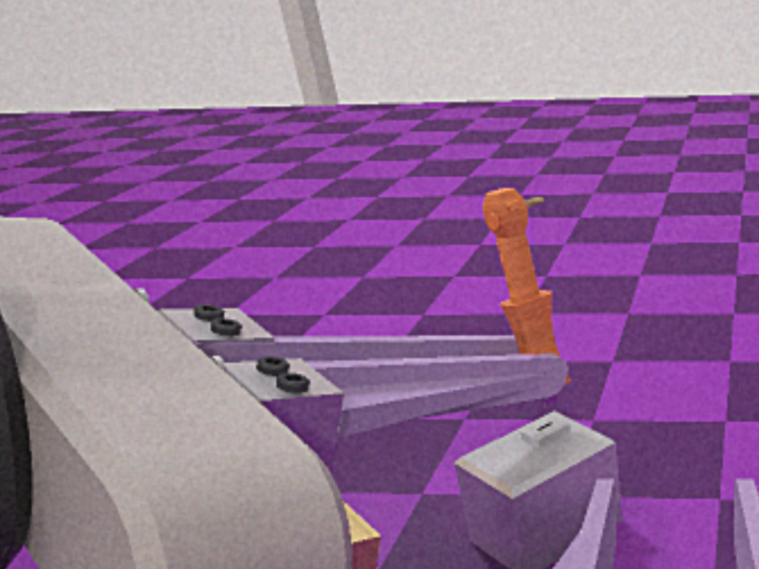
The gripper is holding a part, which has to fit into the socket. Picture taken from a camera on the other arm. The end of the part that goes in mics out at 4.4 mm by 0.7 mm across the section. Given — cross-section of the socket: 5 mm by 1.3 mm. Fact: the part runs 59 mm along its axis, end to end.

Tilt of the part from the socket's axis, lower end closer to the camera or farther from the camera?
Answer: closer
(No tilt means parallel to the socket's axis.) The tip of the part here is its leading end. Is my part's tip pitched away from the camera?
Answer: No.
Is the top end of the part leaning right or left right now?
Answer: Left
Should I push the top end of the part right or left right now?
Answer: Right
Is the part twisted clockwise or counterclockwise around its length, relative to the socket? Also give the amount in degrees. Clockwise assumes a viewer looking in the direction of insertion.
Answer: Can't tell exactly from this view: probably between 54 deg clockwise and 13 deg counterclockwise. A closer look or another angle would help.
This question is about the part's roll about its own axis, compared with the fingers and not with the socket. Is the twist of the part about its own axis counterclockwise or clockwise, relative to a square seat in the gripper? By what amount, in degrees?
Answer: Can't tell exactly from this view: probably between 16 deg clockwise and 51 deg counterclockwise. A closer look or another angle would help.
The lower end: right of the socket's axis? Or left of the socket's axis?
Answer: right
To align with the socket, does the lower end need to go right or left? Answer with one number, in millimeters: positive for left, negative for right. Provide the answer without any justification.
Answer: 2
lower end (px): (550, 403)
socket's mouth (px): (544, 426)
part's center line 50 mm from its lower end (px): (508, 225)
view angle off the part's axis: 70 deg
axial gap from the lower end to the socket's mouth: 7 mm
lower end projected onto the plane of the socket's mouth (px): (553, 424)
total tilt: 10 deg
